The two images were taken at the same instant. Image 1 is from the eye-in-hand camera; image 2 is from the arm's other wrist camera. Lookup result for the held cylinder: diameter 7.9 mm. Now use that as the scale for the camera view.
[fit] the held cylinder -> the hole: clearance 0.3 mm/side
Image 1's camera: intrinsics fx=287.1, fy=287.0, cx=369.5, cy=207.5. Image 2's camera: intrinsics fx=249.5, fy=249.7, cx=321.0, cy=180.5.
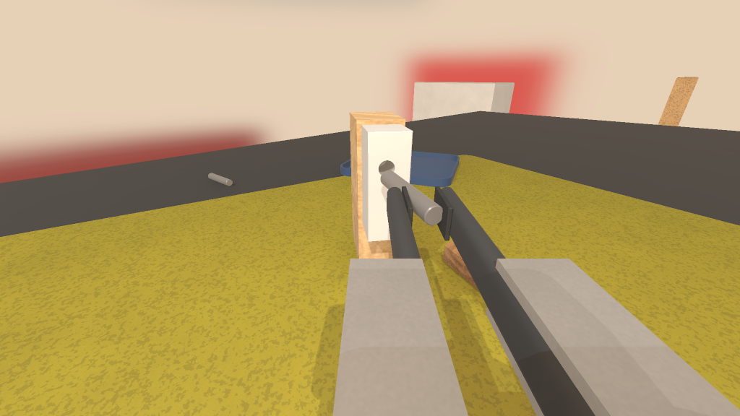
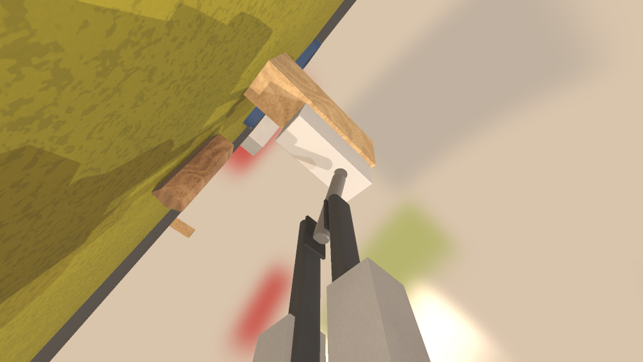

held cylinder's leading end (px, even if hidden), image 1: (387, 177)
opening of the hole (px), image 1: (386, 168)
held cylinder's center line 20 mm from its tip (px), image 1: (405, 192)
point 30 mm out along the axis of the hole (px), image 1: (402, 189)
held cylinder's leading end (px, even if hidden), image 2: (339, 178)
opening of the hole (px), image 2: (340, 174)
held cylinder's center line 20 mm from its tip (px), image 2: (331, 202)
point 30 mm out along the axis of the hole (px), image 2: (337, 204)
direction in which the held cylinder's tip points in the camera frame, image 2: [0.24, -0.62, 0.74]
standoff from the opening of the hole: 9 mm
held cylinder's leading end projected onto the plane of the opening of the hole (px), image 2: (339, 171)
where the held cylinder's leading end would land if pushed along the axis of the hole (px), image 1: (384, 172)

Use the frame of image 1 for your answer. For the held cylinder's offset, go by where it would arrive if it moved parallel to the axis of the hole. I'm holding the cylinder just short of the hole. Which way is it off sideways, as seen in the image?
Left.

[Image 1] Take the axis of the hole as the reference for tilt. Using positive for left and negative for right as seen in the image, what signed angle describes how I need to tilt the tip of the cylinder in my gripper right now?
-10°

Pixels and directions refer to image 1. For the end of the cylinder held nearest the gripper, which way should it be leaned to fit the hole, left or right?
left

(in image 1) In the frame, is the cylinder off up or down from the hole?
down

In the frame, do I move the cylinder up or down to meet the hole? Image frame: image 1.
up

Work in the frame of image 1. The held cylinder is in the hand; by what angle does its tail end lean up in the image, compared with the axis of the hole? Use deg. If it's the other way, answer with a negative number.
-1
